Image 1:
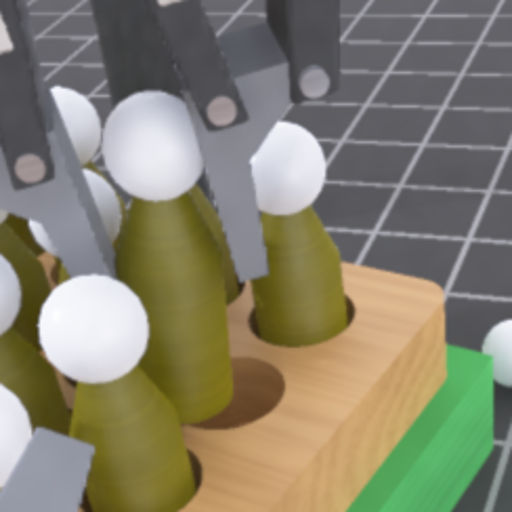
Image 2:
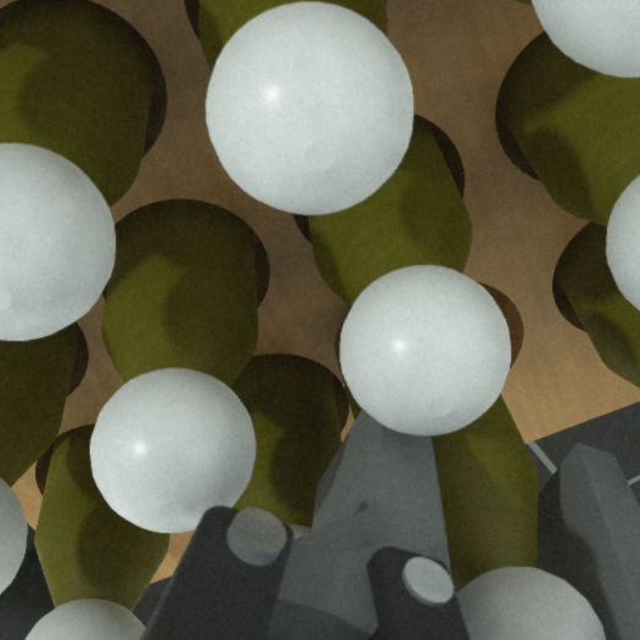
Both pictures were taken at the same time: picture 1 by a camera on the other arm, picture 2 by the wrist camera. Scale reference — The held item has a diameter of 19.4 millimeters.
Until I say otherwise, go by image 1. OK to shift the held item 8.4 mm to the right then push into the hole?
Not yet. Swing the held item's tail end 6 degrees to the left, pivoting on its leading end. Then make that move, and push it straight in.
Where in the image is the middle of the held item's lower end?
(184, 395)
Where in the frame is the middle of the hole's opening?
(227, 392)
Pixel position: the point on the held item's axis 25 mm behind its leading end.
(171, 286)
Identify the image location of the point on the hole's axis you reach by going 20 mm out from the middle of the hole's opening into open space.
(209, 308)
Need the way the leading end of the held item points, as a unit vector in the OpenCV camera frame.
[0.02, 0.75, 0.66]
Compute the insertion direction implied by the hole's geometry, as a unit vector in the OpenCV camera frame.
[0.11, 0.74, 0.66]
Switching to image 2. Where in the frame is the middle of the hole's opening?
(447, 344)
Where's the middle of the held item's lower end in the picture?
(399, 336)
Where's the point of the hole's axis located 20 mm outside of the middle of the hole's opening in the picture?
(477, 436)
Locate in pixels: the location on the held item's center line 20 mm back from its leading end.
(436, 433)
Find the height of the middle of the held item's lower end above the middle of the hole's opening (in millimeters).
1.6
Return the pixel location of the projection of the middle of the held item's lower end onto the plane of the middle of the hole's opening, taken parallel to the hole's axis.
(397, 330)
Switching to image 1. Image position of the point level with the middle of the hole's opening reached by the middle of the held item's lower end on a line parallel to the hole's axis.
(186, 401)
